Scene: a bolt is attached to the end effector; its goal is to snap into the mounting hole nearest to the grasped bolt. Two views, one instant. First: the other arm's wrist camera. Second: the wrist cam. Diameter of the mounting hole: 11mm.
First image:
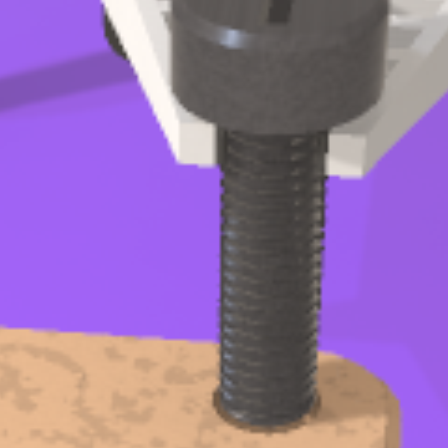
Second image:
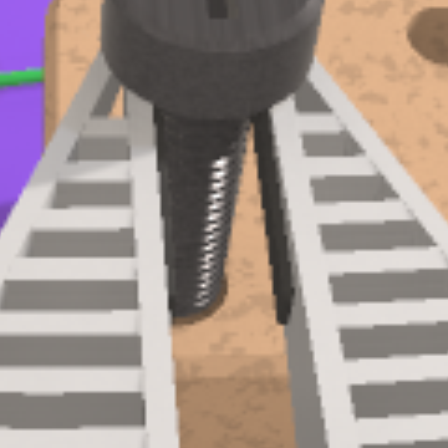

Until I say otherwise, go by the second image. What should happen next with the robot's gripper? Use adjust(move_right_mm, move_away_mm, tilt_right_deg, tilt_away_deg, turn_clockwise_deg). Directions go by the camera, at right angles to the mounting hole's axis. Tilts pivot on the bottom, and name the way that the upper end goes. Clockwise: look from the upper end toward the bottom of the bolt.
adjust(0.0, -0.1, 0, 0, 0)
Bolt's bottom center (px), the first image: [266, 399]
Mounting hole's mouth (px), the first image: [266, 400]
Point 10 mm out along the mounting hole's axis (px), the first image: [269, 319]
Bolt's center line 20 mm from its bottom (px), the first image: [272, 231]
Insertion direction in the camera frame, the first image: [0.03, 0.75, 0.67]
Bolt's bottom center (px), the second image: [175, 281]
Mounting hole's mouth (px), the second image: [175, 283]
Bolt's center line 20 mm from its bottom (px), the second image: [192, 157]
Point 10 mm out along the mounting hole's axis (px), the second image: [183, 225]
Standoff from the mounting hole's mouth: 0 mm
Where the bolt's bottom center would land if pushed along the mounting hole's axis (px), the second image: [175, 282]
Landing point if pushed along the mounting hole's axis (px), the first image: [266, 400]
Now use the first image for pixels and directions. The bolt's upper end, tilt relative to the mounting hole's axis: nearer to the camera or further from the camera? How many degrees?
0°
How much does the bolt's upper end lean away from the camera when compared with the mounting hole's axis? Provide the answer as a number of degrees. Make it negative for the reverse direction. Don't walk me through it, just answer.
0
